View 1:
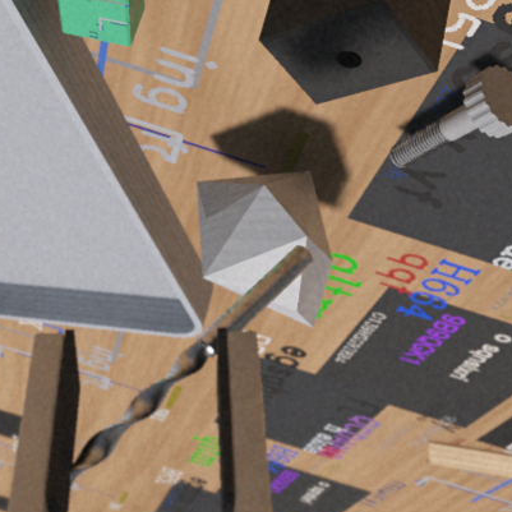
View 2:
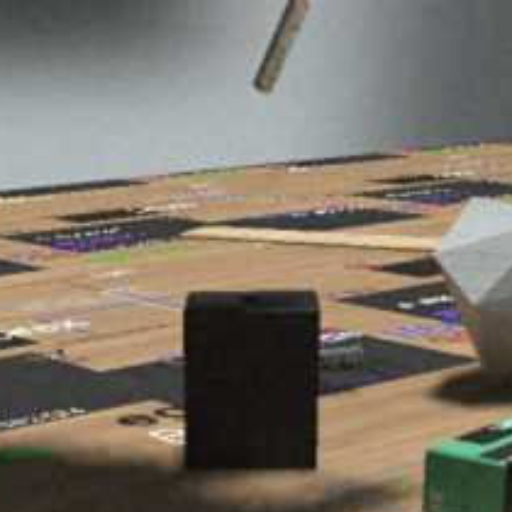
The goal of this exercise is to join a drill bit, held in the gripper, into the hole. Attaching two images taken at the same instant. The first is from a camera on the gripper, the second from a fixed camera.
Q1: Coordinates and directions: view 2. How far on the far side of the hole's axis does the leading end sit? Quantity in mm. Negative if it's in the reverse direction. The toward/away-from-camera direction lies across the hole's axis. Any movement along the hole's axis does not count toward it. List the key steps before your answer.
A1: View 2: leading end at [261, 89], hole at [250, 298]
View 1: leading end at [305, 252], hole at [349, 59]
Let g be the gap along the axis, d the offset away from view 2's camera, and s the offset to the right in view 2
s ≈ 1.9 mm
In view 2 it looks 38.1 mm out along the axis: 0.98 g + 0.18 d = 38.1
In view 1 it looks 0.4 mm across the axis (right is positive): 0.64 d - 0.77 s = 0.4
Solving: g = 38.3 mm, d = 2.9 mm
Answer: 2.9
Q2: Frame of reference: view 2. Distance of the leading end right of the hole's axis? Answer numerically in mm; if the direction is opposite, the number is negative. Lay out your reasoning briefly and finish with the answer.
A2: Leading end at [261, 89], hole at [250, 298]
Gap along the axis ≈ 38.2 mm
Pushed straight in, it lands at [259, 295]
Its miss has a component of 9.8 px right
Scale that way ≈ 5.18 px/mm
Offset = 9.8 / 5.18 = 1.9 mm
Answer: 1.9
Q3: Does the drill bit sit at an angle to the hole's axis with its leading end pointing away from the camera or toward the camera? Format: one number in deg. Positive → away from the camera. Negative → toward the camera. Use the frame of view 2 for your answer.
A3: 20
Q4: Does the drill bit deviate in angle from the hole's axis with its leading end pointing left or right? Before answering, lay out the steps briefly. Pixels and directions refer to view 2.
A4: Leading end at [261, 89]
10 mm back along its center line: [283, 39]
If it were straight, that would be at [262, 31]
The difference has a component of 21.3 px right
At about 5.54 px/mm, that's 21.3 / 5.54 = 3.8 mm
Its back end leans asin(3.8 / 10) = 22° that way, so its leading end points left
Answer: Left
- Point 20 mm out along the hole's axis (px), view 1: [327, 150]
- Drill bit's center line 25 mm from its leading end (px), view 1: [198, 353]
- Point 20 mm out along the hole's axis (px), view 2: [250, 192]
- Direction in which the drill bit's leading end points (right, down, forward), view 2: [-0.34, 0.69, 0.64]
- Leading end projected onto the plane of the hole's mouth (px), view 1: [348, 72]
